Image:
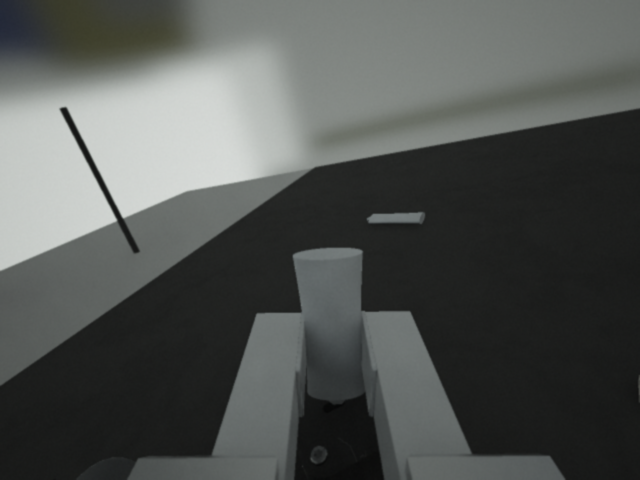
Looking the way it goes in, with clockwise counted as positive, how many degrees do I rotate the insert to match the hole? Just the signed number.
-20
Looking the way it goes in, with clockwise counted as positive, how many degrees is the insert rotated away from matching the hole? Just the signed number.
+20
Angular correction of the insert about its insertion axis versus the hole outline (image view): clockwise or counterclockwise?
counterclockwise
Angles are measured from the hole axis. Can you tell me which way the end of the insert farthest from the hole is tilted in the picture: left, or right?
Right
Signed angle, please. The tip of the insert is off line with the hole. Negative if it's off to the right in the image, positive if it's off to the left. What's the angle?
9°
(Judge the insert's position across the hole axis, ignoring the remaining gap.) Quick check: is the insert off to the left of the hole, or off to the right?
It's off to the right.
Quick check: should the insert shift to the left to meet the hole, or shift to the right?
It should shift to the left.
